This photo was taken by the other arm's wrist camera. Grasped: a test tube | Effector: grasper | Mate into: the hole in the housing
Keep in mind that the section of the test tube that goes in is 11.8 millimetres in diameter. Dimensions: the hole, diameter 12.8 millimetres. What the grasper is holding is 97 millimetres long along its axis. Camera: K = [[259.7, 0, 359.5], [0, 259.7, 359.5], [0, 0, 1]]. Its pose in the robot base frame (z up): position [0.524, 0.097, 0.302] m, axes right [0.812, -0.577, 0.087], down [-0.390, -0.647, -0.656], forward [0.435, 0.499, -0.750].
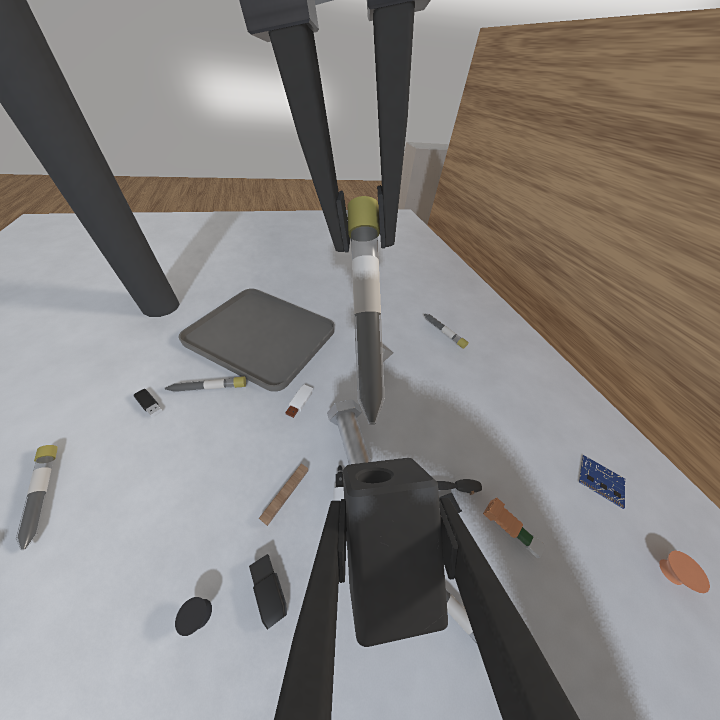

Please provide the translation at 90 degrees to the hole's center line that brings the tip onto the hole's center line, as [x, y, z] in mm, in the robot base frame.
[-6.9, -6.5, 11.5]
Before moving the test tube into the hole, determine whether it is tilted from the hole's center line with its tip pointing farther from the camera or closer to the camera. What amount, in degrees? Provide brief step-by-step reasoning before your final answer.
If it were straight, the test tube would be seen about 79° from end-on
It's seen about 78° from end-on
Its tail end leans 79 - 78 = 1° closer to the camera, so its tip points farther from the camera
Final answer: 1° farther
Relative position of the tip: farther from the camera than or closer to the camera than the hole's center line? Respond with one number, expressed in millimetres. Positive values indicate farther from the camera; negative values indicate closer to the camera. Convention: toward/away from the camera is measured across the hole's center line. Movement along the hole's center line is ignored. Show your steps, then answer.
Tip at (372, 424), hole at (374, 474)
Gap along the axis ≈ 15.8 mm
Pushed straight in, it lands at (374, 460)
Its miss has a component of 13.8 px farther from the camera
Scale that way ≈ 0.93 px/mm
Offset = 13.8 / 0.93 = 14.8 mm
Final answer: 14.8
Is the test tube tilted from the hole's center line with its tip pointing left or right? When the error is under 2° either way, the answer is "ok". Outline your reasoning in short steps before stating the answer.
Tip at (372, 424)
50 mm back along its center line: (367, 309)
If it were straight, that would be at (364, 310)
The difference has a component of 2.6 px right
At about 2.26 px/mm, that's 2.6 / 2.26 = 1.2 mm
Its tail end leans asin(1.2 / 50) = 1° that way, so its tip points left
Final answer: ok
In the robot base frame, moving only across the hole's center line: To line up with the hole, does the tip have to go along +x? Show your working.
Move right ≈ -0.4 mm, along [0.82, -0.55, 0.15]
Move farther from the camera ≈ -14.9 mm, along [0.44, 0.45, -0.77]
x: -0.4 × 0.82 + -14.9 × 0.44 = -6.9 mm
Final answer: No
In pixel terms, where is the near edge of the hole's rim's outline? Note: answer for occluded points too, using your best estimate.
(374, 482)
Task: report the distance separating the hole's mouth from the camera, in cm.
10.6 cm
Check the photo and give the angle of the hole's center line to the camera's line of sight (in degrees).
69
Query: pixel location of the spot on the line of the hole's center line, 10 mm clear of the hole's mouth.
(372, 447)
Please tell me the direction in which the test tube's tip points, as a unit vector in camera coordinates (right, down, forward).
[0.04, 1.00, -0.04]
